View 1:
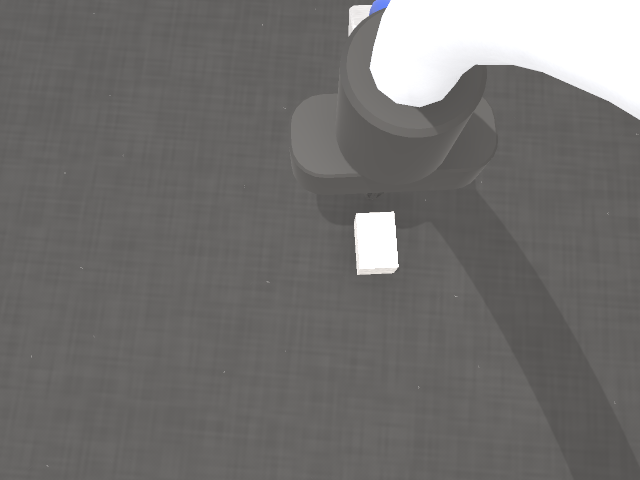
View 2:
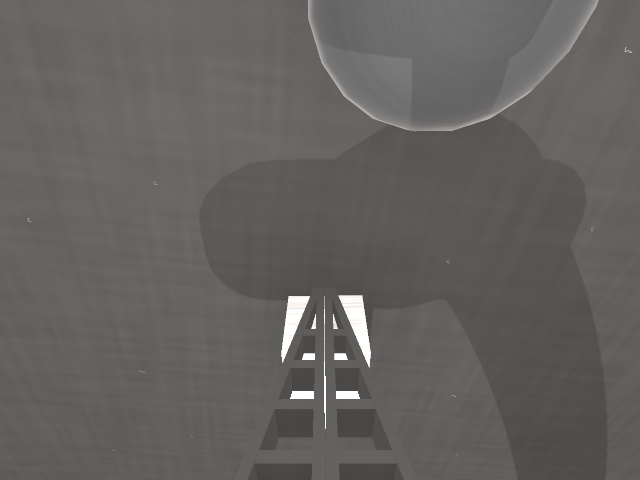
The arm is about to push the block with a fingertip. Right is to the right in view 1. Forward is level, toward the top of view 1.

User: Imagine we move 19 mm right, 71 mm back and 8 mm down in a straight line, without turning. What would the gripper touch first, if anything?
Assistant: The block
